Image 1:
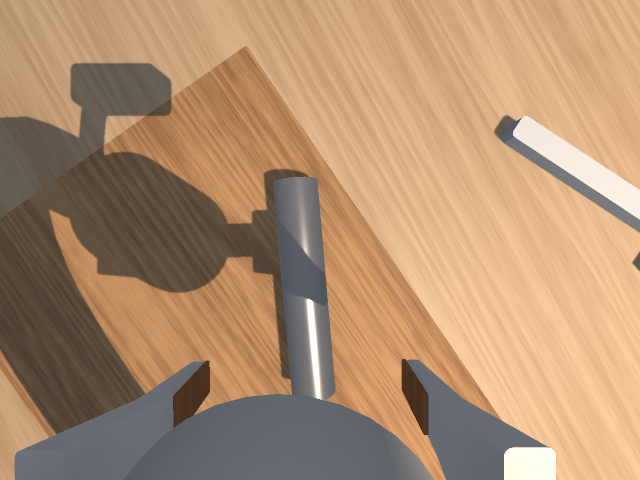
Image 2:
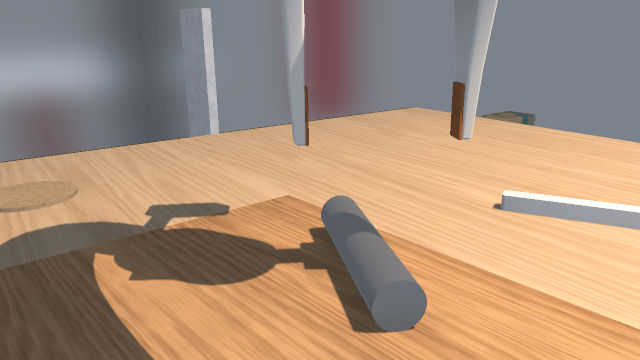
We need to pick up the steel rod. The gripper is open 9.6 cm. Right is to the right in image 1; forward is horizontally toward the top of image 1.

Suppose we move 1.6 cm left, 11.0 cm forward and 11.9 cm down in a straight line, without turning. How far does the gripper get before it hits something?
About 14.8 cm
